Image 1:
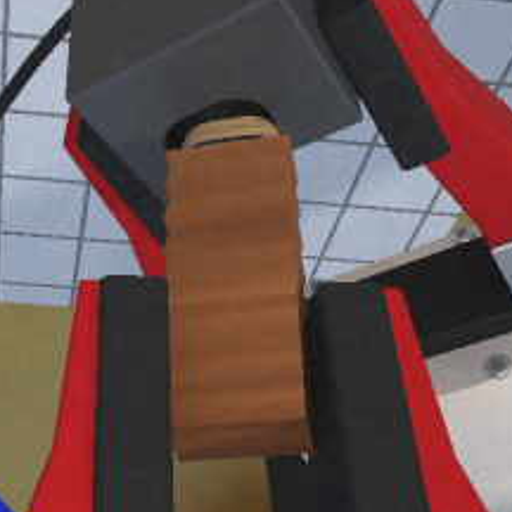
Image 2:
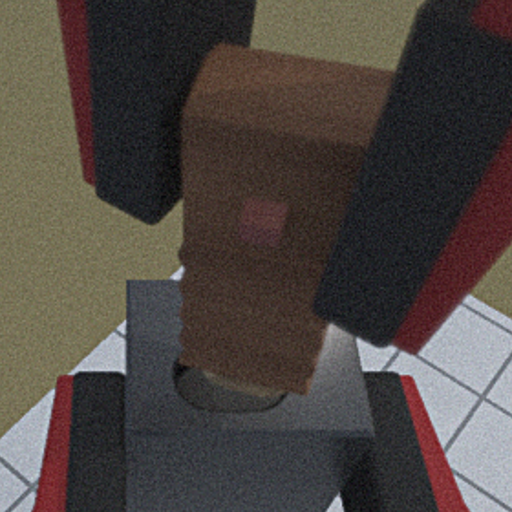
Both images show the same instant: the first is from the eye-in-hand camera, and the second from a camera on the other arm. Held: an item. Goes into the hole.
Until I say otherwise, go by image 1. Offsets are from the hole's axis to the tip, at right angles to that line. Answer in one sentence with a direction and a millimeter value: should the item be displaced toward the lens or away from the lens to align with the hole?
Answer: It should be displaced 1 mm away from the lens.

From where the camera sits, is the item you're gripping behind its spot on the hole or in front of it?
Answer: In front

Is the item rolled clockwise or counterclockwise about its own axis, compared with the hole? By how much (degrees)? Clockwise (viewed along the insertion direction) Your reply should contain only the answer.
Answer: Clockwise, 18.8 degrees

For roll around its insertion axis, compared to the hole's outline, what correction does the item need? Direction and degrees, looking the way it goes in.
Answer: Counterclockwise 18.8°

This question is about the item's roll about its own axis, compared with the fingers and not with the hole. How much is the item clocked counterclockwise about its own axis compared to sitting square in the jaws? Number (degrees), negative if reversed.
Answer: +17.1

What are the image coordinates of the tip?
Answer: (231, 138)

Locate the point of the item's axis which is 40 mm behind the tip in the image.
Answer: (237, 370)

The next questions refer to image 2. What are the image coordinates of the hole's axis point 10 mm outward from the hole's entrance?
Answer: (240, 338)

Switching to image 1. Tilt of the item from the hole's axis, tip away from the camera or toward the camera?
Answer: Toward

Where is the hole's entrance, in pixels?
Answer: (218, 136)

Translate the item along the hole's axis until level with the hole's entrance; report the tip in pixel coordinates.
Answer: (230, 129)

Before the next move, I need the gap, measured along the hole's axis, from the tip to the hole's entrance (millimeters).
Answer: 2 mm

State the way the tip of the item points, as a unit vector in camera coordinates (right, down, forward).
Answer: [0.05, -0.80, 0.60]

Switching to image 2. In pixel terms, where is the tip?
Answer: (248, 366)

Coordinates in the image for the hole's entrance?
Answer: (231, 375)

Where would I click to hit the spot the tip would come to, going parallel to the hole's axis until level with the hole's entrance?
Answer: (246, 373)

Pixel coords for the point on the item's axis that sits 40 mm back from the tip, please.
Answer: (278, 170)

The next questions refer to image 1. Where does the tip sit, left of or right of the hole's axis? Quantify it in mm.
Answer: Right, 2 mm

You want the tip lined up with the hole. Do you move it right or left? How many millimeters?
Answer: Left, 2 mm
